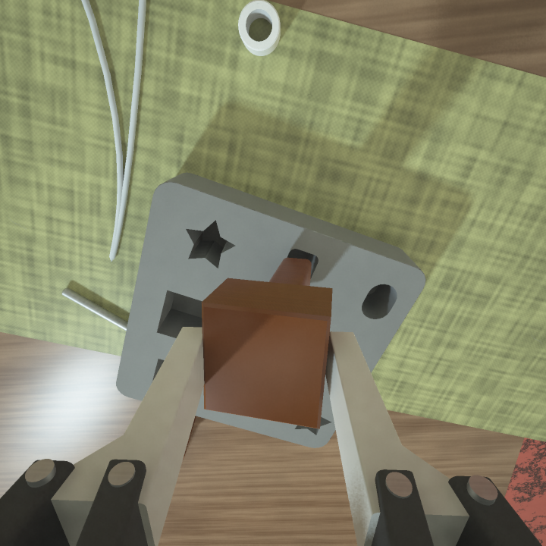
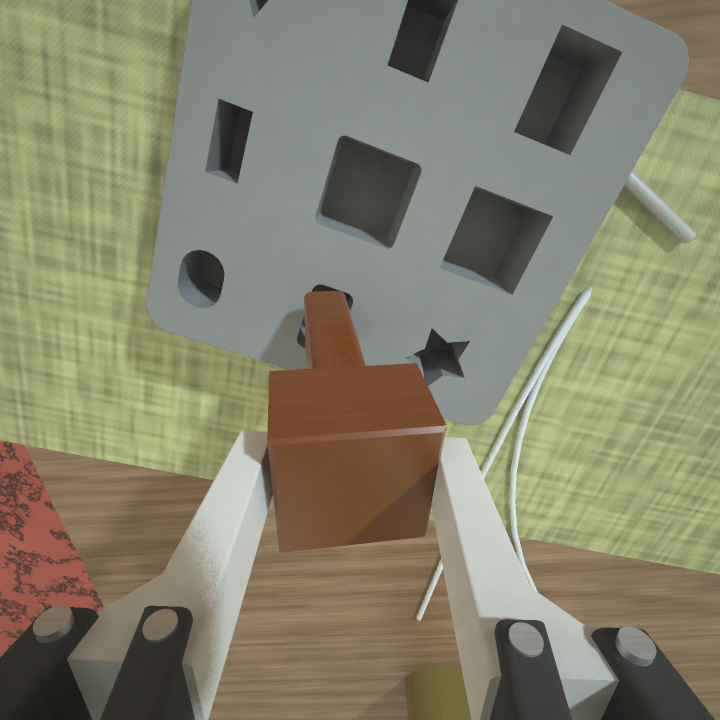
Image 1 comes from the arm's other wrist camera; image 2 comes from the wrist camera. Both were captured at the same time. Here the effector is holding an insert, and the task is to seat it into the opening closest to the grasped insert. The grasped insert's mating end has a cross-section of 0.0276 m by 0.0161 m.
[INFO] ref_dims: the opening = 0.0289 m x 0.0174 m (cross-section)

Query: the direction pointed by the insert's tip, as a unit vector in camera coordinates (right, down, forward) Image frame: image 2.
[-0.14, -0.54, 0.83]
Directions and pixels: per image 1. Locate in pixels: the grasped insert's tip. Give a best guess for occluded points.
(295, 282)
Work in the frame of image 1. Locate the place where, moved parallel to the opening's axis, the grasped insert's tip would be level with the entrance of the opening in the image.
(295, 277)
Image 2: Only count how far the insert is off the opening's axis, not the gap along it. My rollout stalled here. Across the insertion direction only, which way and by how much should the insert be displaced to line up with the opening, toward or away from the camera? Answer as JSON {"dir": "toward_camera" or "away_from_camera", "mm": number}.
{"dir": "away_from_camera", "mm": 1.9}
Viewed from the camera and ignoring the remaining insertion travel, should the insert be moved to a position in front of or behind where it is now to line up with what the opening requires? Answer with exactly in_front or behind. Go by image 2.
behind
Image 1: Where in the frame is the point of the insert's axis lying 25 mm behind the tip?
(289, 297)
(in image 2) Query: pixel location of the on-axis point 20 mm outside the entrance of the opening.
(320, 339)
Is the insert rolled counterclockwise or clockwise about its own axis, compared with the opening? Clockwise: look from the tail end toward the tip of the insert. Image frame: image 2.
counterclockwise
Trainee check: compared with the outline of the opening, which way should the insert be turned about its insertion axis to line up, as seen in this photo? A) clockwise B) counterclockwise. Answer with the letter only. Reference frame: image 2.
A
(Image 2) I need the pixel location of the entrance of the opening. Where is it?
(324, 320)
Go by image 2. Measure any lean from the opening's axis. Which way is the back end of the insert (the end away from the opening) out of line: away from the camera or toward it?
Away from the camera
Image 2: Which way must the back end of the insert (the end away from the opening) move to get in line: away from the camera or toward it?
Toward it
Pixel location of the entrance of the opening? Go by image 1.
(296, 274)
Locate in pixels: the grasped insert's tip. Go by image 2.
(324, 322)
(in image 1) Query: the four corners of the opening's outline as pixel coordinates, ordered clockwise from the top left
(291, 246), (320, 257), (301, 299), (273, 290)
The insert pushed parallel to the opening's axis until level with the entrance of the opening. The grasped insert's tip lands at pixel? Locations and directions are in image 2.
(325, 316)
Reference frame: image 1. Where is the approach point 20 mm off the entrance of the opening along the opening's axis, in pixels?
(298, 290)
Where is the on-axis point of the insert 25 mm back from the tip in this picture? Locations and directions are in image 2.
(330, 354)
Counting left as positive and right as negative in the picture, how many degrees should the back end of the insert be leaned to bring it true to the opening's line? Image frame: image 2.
11°
